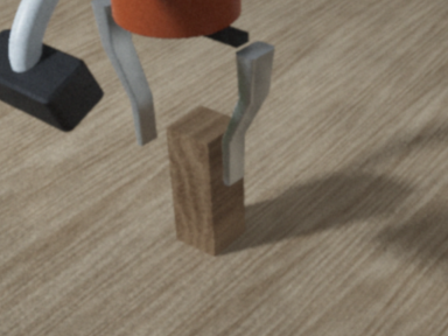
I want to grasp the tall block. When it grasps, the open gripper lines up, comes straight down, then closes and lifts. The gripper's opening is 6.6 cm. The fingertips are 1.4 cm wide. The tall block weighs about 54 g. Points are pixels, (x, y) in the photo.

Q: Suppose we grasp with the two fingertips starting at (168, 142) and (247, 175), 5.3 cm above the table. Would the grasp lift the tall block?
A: Yes
